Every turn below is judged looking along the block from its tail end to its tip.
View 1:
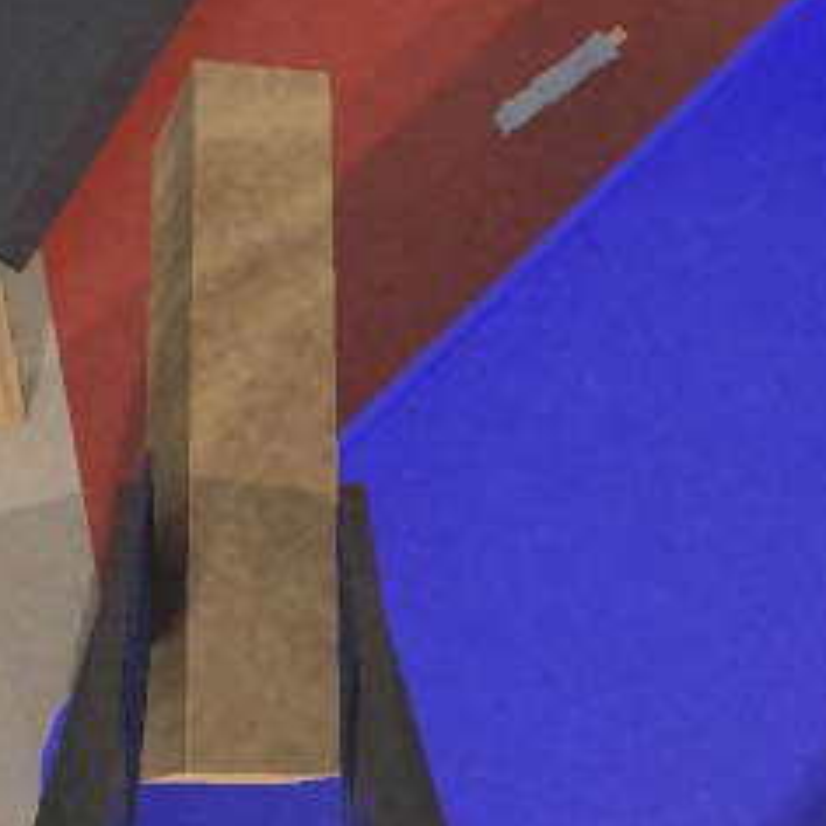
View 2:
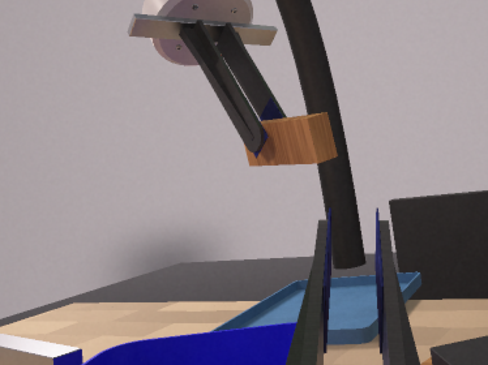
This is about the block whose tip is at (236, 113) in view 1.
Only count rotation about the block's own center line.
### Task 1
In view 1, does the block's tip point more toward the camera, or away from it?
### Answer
Away
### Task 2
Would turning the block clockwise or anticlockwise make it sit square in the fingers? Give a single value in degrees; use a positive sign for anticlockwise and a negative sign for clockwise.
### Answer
12.7
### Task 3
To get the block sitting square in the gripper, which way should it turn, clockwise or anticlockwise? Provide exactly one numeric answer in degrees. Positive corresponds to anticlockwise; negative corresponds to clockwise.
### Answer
12.7
